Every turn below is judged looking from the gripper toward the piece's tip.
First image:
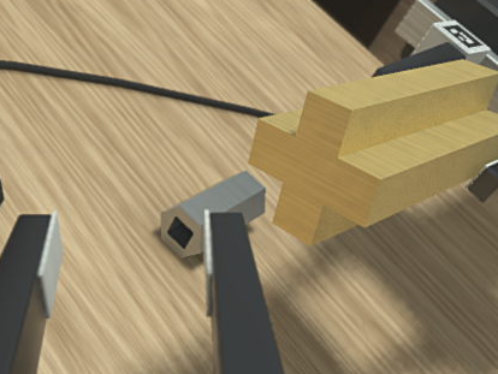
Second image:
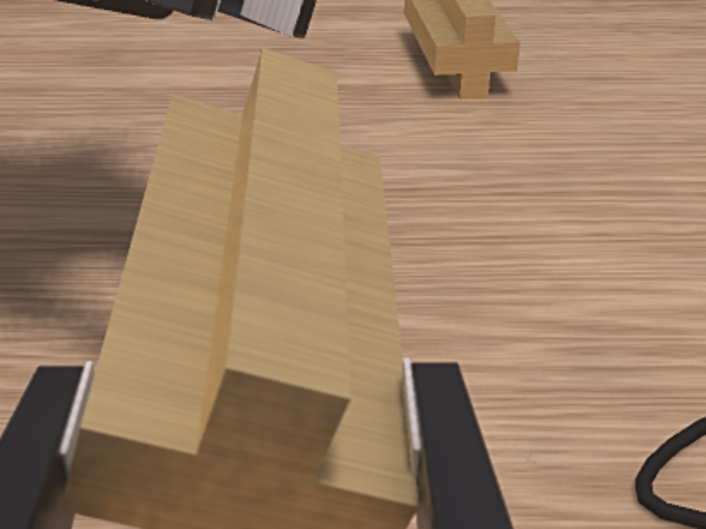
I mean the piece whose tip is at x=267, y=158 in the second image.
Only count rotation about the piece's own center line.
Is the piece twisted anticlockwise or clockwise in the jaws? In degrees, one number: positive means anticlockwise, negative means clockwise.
-19
